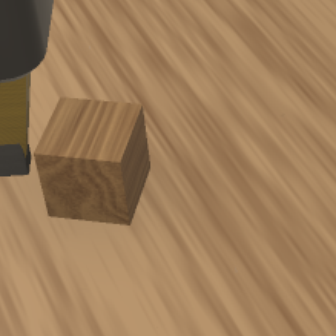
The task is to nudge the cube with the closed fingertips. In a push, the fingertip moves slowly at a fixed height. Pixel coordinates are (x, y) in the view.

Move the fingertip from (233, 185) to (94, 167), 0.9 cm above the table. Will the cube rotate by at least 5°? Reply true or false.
true
